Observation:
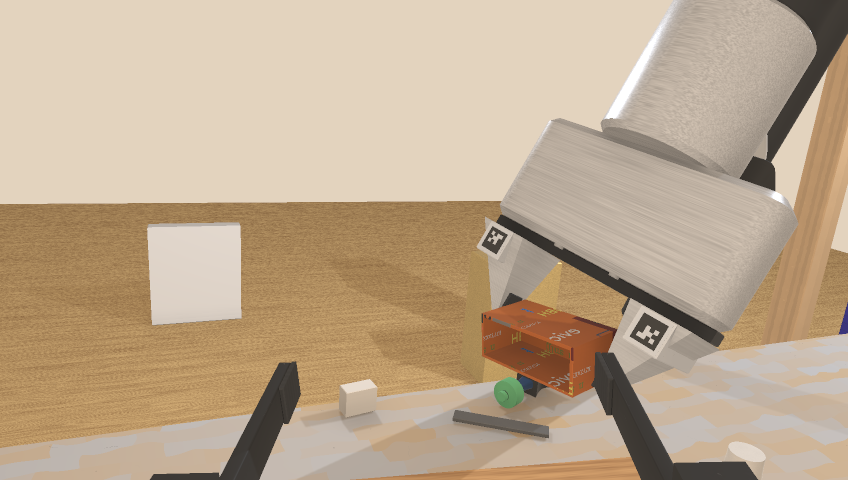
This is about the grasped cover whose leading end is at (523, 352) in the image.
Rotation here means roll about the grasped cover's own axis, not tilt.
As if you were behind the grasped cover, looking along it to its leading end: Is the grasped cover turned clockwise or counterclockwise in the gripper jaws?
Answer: Clockwise
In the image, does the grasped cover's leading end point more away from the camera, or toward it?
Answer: Toward
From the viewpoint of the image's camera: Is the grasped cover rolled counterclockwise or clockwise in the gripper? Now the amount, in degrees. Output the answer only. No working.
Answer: Counterclockwise, 15°
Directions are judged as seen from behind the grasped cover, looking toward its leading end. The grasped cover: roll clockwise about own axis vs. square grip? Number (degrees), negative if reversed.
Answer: 15
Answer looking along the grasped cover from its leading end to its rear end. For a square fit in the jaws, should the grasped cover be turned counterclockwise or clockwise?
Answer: Clockwise
